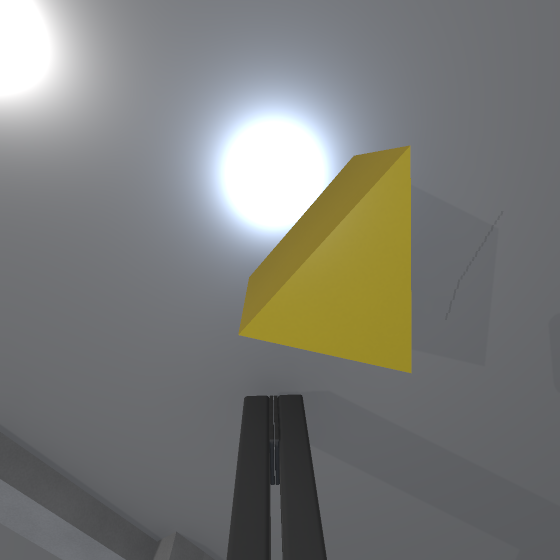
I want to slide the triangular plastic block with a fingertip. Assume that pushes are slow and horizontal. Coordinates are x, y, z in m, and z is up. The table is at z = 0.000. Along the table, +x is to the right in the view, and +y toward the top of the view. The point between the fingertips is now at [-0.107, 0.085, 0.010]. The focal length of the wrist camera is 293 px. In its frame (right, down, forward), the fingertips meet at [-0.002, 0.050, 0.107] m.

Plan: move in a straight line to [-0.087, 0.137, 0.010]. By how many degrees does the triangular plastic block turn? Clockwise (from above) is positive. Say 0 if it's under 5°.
-16

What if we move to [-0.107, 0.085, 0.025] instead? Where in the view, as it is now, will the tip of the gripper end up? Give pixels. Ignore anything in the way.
[274, 452]
